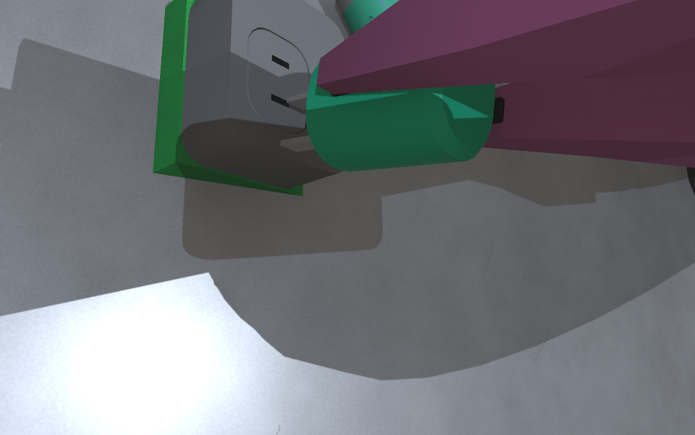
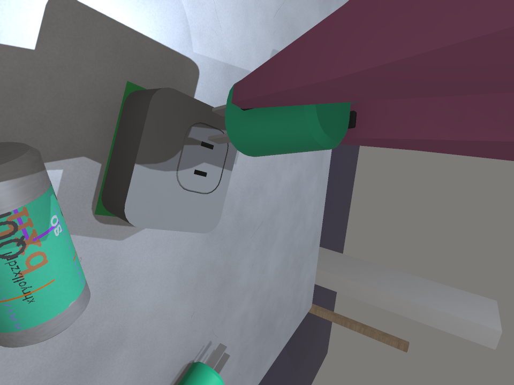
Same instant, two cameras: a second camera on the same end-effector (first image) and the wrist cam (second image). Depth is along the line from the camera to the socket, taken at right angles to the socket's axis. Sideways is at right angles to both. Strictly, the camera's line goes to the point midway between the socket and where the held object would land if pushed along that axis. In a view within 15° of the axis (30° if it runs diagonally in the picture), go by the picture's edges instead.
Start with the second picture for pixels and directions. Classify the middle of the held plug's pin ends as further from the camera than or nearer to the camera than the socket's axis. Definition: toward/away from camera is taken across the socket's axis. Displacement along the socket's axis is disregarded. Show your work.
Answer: The second picture: tip at (215, 126), socket at (204, 159)
The first picture: tip at (291, 125), socket at (280, 81)
Let g be the gap along the axis, d the offset away from the second picture's camera, and s the offset downward in the second picture
s ≈ -14.8 mm
In the second picture it looks 2.4 mm out along the axis: 0.59 g + 0.8 d + 0.07 s = 2.4
In the first picture it looks -3.2 mm out along the axis: 0.75 g - 0.57 d + 0.34 s = -3.2
Solving: g = 3.7 mm, d = 1.6 mm
Final answer: Further
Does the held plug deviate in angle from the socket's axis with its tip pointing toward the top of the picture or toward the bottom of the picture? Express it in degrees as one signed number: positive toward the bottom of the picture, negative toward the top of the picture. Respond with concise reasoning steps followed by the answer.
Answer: Tip at (215, 126)
50 mm back along its center line: (314, 105)
If it were straight, that would be at (309, 131)
The difference has a component of 26.9 px toward the top of the picture
At about 3.11 px/mm, that's 26.9 / 3.11 = 8.6 mm
Its tail end leans asin(8.6 / 50) = 10° that way, so its tip points toward the bottom of the picture
Final answer: 10
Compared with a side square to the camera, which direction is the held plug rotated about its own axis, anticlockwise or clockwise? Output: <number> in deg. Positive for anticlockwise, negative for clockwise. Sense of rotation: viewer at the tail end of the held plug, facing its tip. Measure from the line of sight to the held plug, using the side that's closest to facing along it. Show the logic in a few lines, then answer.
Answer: Across its tip, its midline runs from (212, 142) to (217, 110)
Square to the camera, that would run from (218, 142) to (211, 109)
So it's rolled about 28° clockwise
Final answer: -28
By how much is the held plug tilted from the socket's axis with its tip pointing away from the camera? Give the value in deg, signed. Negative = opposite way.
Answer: -3
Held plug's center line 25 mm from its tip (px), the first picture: (355, 112)
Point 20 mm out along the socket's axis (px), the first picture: (328, 55)
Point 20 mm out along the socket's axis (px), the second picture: (233, 164)
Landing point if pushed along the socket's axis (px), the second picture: (210, 126)
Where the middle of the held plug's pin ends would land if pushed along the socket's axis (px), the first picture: (282, 128)
